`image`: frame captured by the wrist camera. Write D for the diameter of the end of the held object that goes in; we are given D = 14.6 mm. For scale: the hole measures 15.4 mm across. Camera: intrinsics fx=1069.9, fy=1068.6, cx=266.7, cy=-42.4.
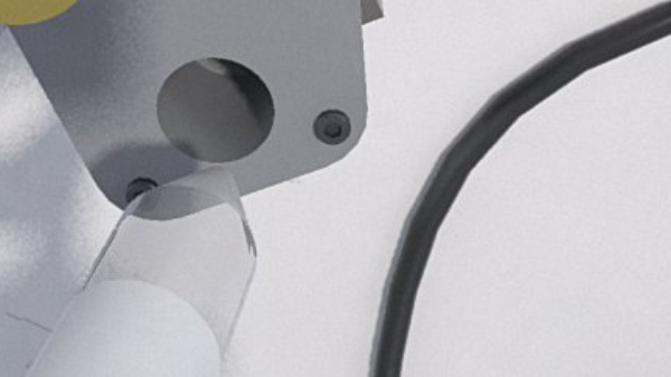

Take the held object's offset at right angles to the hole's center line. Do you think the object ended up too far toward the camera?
Yes

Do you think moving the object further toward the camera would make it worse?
Yes

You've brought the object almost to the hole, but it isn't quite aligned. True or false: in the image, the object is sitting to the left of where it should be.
False

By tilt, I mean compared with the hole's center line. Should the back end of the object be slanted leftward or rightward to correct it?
It should be slanted rightward.

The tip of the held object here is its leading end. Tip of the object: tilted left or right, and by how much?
Right by 9°
